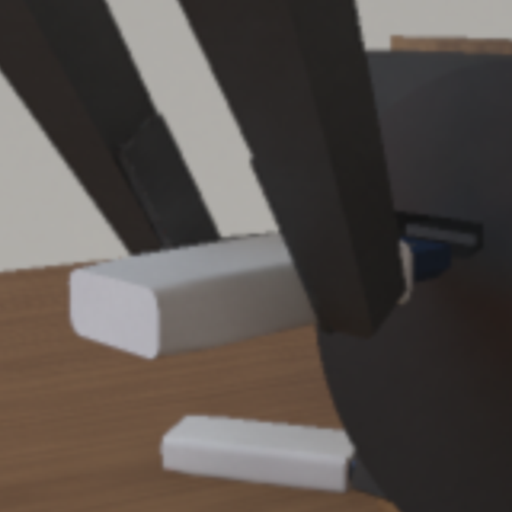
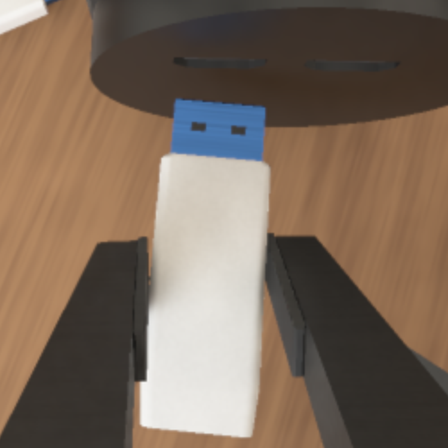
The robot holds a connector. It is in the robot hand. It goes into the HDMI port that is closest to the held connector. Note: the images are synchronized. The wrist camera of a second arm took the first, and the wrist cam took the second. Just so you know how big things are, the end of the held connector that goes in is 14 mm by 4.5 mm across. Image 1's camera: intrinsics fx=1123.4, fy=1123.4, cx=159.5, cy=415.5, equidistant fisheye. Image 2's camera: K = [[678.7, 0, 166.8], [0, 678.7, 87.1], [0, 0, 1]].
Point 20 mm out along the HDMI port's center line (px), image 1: (342, 254)
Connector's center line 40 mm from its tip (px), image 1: (163, 302)
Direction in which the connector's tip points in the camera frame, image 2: [0.09, -0.96, 0.27]
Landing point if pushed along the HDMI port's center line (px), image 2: (219, 66)
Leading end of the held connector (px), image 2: (219, 105)
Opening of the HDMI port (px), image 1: (436, 235)
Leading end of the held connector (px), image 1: (409, 254)
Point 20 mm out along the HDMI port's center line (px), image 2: (219, 189)
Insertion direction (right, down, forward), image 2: [0.02, -0.96, 0.27]

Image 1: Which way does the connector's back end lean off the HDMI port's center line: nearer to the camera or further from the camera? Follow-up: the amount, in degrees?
Further, 4 degrees

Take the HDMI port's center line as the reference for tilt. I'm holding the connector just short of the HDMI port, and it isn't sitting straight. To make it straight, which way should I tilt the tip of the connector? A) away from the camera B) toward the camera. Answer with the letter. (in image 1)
A
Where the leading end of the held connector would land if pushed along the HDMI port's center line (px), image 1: (437, 248)
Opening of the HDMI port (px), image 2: (219, 63)

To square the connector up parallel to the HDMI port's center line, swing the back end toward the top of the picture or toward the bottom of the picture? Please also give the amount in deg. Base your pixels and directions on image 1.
Down, 1 degree

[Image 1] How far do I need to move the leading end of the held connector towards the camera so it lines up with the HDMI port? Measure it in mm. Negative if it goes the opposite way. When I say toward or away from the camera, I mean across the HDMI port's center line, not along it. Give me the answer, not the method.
0.4
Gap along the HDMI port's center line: 6.4 mm

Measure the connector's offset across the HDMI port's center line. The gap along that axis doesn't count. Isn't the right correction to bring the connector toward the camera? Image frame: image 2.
Yes

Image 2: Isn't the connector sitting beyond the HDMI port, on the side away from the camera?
Yes
